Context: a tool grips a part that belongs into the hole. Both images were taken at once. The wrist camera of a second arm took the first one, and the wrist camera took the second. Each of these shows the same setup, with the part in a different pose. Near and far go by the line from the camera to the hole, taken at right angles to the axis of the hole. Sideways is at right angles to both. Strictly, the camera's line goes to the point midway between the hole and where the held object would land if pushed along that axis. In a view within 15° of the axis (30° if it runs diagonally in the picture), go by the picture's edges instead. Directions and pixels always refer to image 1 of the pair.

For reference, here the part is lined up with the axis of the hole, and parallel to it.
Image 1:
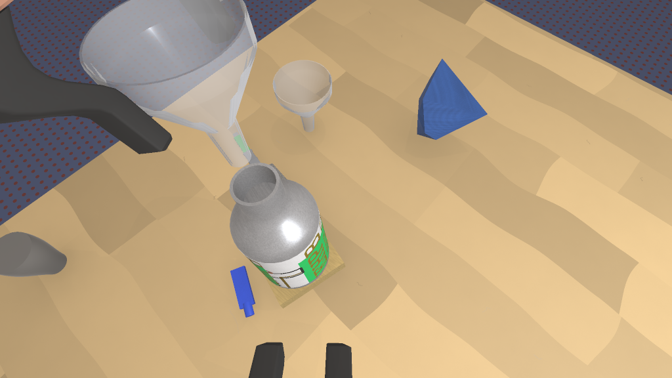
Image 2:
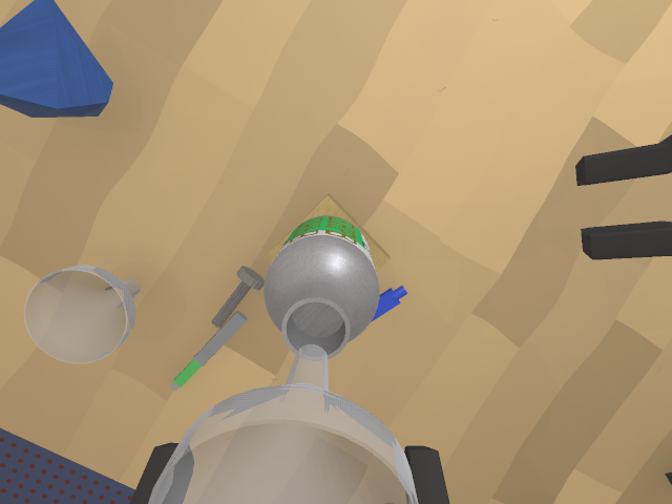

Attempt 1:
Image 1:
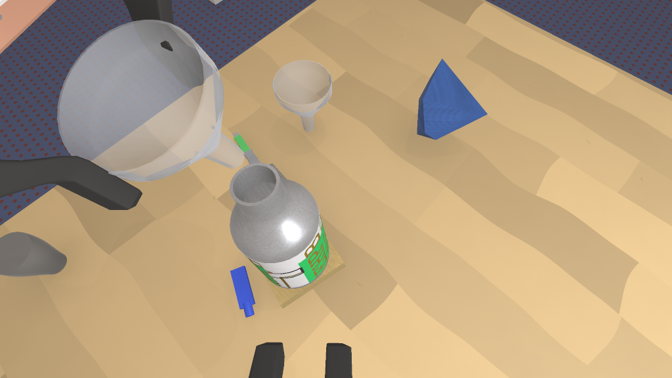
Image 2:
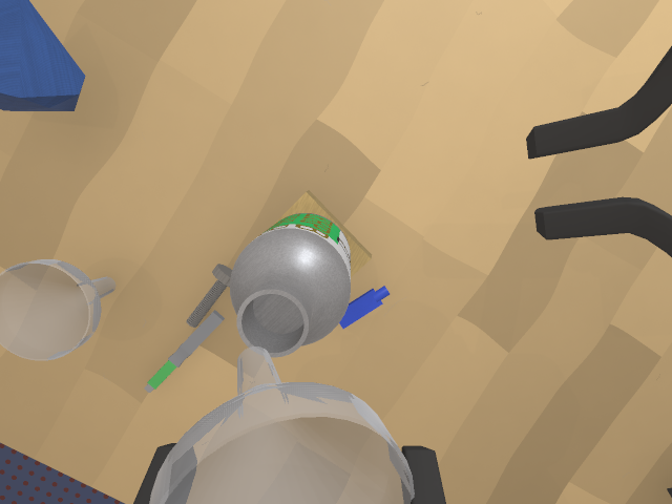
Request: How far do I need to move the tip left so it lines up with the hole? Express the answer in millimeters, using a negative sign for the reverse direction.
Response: -2.4

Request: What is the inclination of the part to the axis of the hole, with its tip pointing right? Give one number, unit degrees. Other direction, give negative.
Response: 14

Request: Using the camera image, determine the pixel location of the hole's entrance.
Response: (254, 183)

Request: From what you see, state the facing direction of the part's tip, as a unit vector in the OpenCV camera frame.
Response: [0.17, 0.20, 0.97]

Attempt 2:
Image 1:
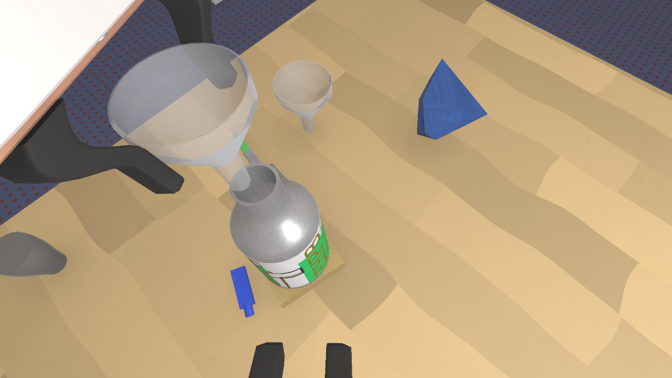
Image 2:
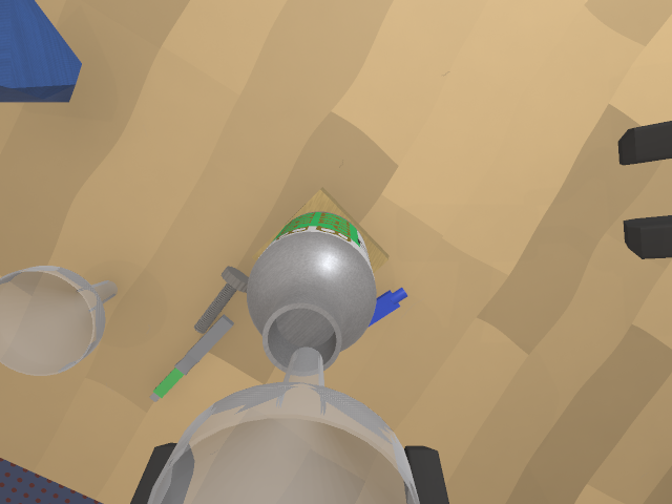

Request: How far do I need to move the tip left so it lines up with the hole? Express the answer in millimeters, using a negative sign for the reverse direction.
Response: -6.0

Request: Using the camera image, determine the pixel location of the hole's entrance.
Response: (254, 183)

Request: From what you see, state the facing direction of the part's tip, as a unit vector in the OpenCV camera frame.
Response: [0.06, 0.48, 0.88]

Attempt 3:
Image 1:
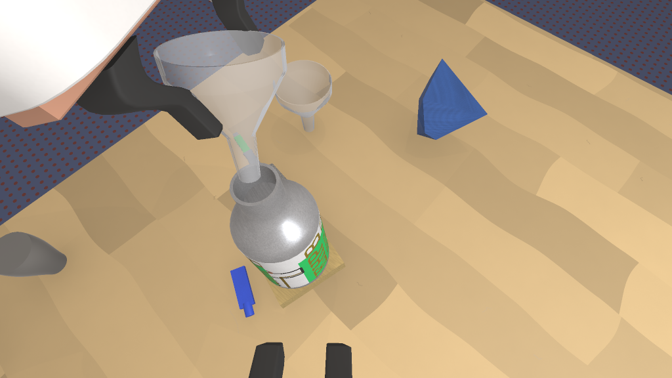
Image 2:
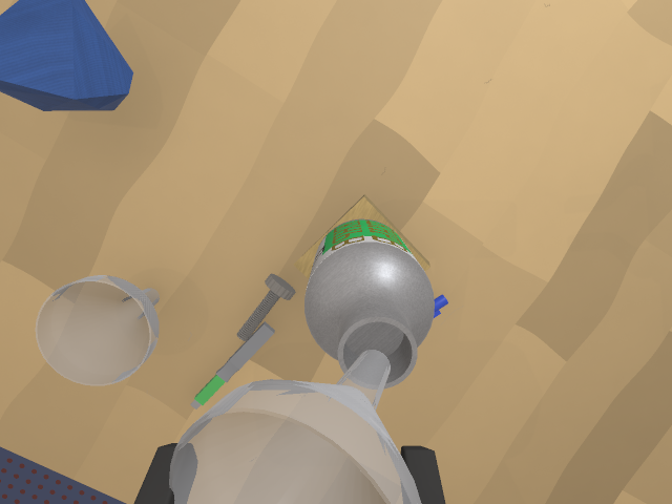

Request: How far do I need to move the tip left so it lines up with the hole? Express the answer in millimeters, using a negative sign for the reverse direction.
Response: -0.3

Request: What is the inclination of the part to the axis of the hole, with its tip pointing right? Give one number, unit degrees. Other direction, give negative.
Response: -14

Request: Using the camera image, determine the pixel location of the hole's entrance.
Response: (254, 183)

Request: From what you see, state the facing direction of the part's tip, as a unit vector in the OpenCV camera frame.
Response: [0.00, 0.77, 0.64]

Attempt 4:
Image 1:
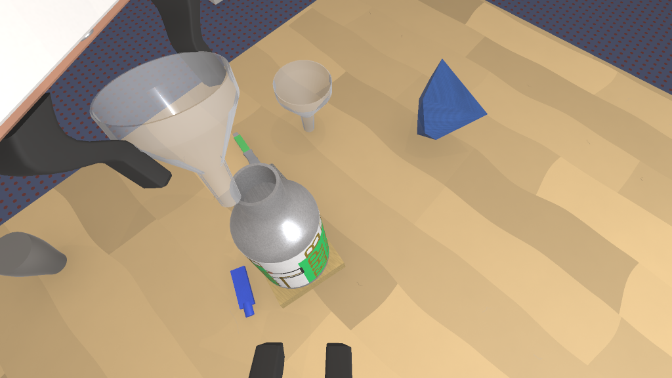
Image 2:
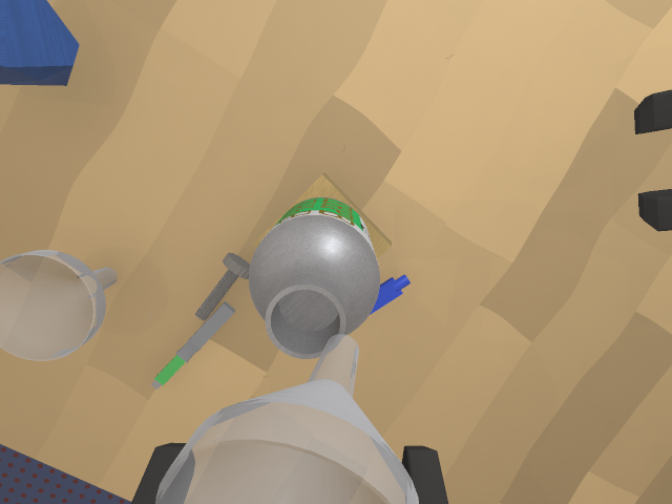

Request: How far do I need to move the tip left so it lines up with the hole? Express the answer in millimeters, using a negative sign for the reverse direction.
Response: -14.7

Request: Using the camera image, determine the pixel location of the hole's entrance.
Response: (254, 183)

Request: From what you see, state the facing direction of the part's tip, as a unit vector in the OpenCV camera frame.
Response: [0.13, 0.66, 0.74]
